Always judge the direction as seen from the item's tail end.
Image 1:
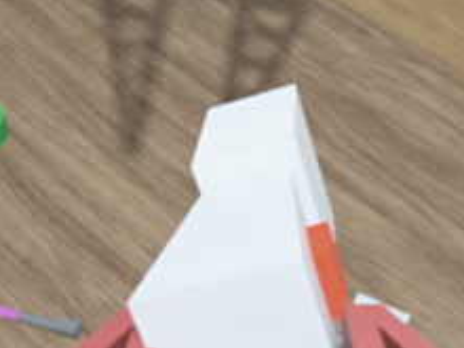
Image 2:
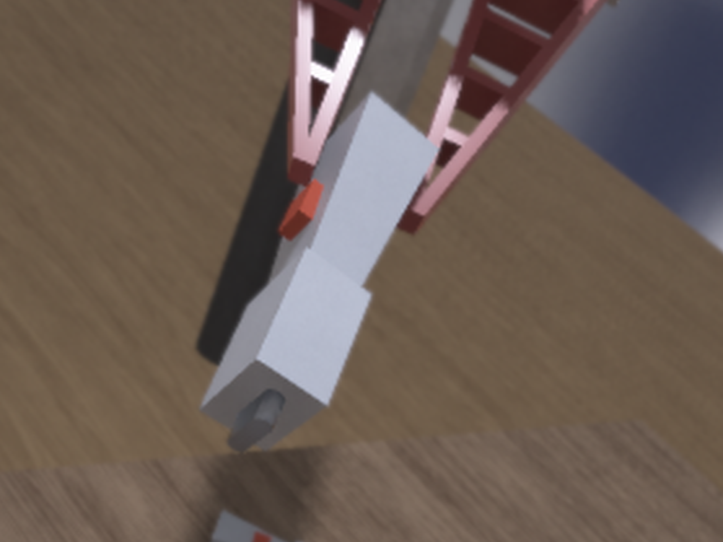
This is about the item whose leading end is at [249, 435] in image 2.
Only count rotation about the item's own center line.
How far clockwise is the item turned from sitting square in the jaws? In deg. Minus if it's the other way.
-17
